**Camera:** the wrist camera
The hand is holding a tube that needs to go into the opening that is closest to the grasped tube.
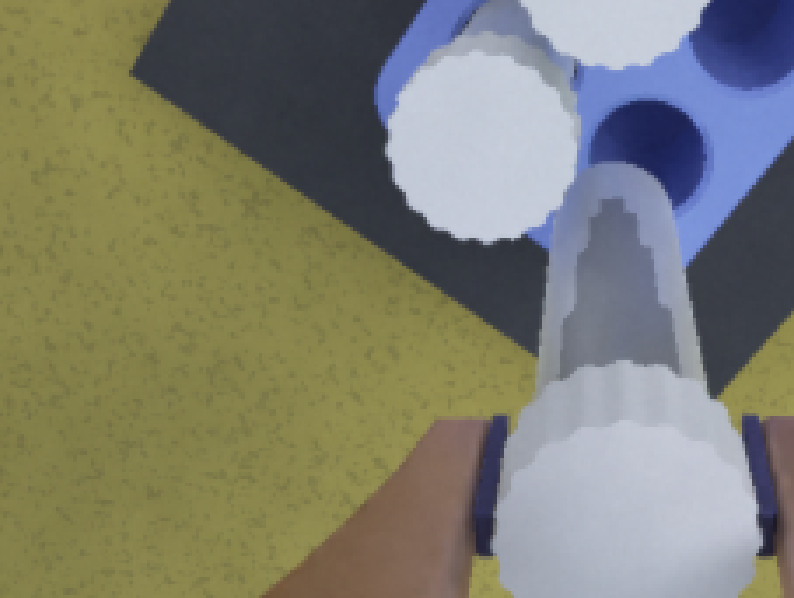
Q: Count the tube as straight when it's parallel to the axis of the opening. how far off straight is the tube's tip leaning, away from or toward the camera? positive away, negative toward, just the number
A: +1.6°

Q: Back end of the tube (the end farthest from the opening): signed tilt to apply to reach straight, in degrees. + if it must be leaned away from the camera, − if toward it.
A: 1.6°

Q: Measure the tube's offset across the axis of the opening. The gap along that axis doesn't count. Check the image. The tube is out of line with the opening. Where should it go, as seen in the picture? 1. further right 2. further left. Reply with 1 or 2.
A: 1

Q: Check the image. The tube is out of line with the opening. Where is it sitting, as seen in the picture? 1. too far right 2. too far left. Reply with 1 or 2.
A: 2

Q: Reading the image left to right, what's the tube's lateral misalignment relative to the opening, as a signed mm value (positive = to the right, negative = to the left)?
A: -6 mm

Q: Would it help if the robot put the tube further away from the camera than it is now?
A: No

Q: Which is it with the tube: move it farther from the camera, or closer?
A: Move it closer to the camera, 5 mm.
